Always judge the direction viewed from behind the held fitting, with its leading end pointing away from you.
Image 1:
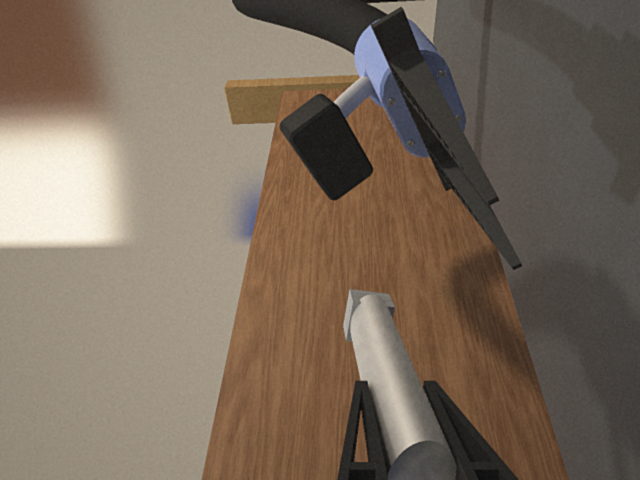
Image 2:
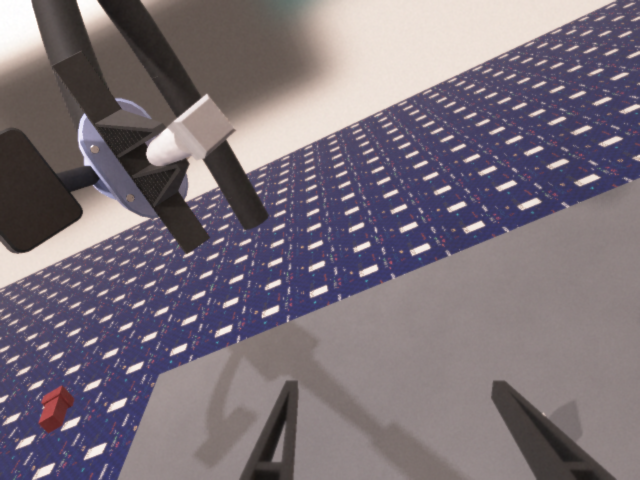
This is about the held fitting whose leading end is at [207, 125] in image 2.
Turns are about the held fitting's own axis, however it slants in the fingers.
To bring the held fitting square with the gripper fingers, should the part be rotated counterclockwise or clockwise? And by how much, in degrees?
counterclockwise, 8.4°
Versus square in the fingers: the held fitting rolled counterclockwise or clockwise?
clockwise
